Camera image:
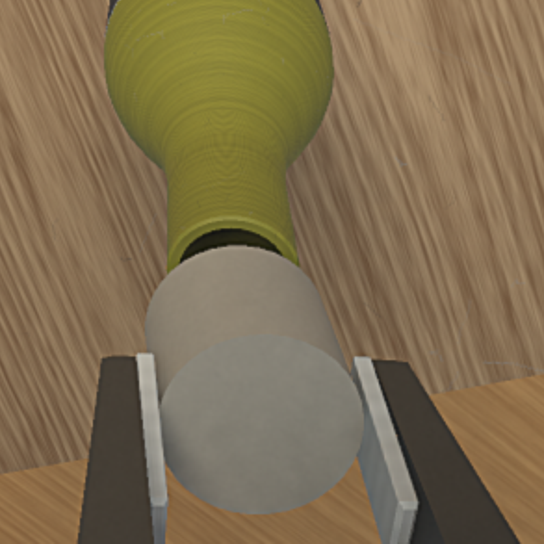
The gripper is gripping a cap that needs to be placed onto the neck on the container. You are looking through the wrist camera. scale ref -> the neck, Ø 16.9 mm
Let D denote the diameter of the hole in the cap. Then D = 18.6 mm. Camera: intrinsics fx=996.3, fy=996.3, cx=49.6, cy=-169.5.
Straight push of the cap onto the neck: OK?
Not yet. Tilt the cap's back end 7 deg left and 6 deg to the far side, pivoting on its leading end. Move the cap 1 mm to the near side. Then push it straight on.
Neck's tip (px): (233, 273)
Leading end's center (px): (234, 326)
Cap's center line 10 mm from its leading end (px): (250, 386)
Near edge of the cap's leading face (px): (227, 245)
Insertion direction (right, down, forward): [0.12, -0.29, 0.95]
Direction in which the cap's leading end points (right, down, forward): [0.01, -0.19, 0.98]
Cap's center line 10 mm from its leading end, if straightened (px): (240, 395)
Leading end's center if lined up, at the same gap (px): (236, 320)
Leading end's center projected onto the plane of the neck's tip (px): (231, 278)
